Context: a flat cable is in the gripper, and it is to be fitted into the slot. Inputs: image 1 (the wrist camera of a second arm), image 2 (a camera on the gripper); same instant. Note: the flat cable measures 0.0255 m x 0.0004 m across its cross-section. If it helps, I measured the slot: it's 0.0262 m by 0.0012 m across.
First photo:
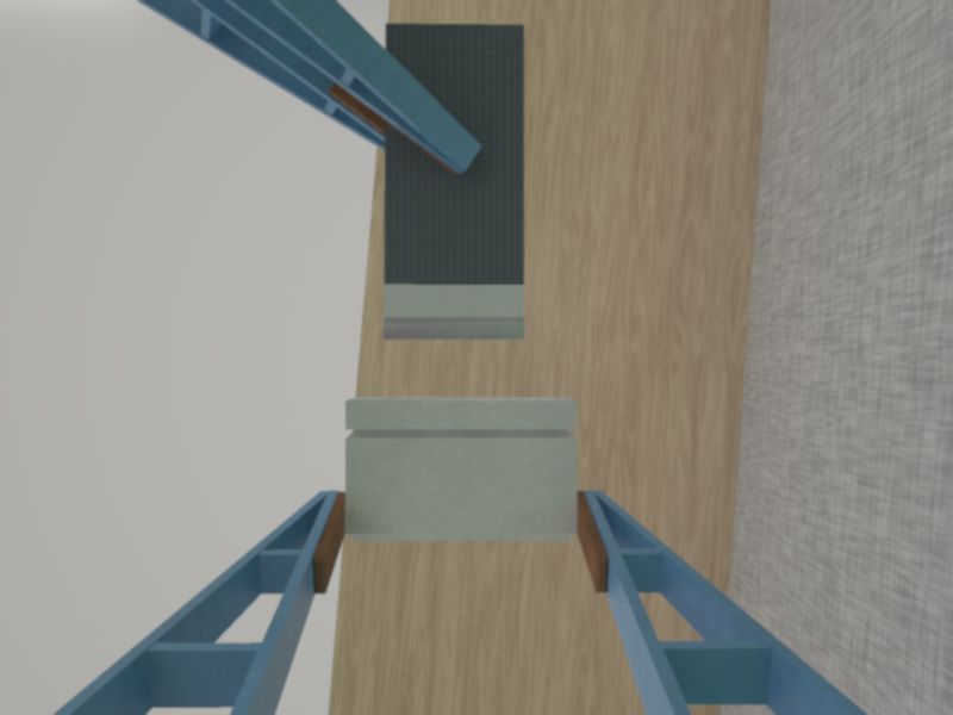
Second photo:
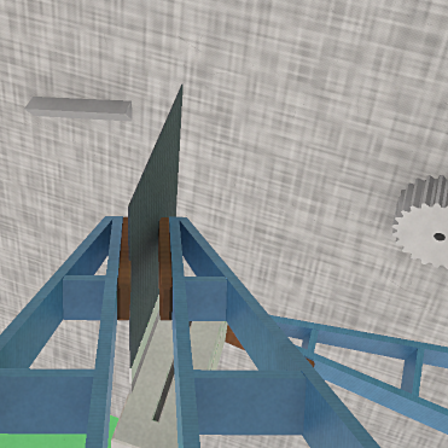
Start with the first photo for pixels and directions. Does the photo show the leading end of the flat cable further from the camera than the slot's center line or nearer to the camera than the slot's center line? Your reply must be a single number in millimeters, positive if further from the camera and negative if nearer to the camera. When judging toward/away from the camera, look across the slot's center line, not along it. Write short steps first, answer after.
The first photo: tip at (454, 339), slot at (461, 398)
The second photo: tip at (152, 334), slot at (175, 360)
Let g be the gap along the axis, d the offset away from the first photo's camera, and s the offset to the right in the first photo
s ≈ -1.4 mm
In the first photo it looks 10.7 mm out along the axis: 1.0 g + 0.03 d = 10.7
In the second photo it looks -5.0 mm across the axis (right is positive): -0.97 d + 0.23 s = -5.0
Solving: g = 10.6 mm, d = 4.8 mm
Answer: 4.8

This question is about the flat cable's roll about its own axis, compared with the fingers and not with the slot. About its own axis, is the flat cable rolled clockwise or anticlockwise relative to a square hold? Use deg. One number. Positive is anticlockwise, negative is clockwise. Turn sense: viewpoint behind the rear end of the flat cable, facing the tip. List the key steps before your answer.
Across its tip, its midline runs from (387, 339) to (520, 339)
Square in the fingers, that would run from (389, 338) to (515, 340)
So it's rolled about 18° clockwise
Answer: -18

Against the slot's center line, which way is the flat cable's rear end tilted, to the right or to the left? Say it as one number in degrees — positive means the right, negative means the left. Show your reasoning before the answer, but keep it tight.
Tip at (454, 339)
50 mm back along its center line: (454, 67)
If it were straight, that would be at (454, 66)
The difference has a component of 0.2 px to the right
At about 5.46 px/mm, that's 0.2 / 5.46 = 0.0 mm
Its rear end leans asin(0.0 / 50) = 0° that way
Answer: 0
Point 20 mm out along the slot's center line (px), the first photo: (461, 285)
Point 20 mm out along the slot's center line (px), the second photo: (179, 310)
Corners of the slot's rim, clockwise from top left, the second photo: (191, 306), (196, 307), (158, 421), (152, 419)
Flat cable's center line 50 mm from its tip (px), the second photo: (156, 174)
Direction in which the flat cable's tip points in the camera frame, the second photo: [-0.02, 0.70, 0.71]
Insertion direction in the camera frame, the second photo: [-0.02, 0.70, 0.71]
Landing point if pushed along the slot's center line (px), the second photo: (151, 359)
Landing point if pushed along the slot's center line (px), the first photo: (453, 397)
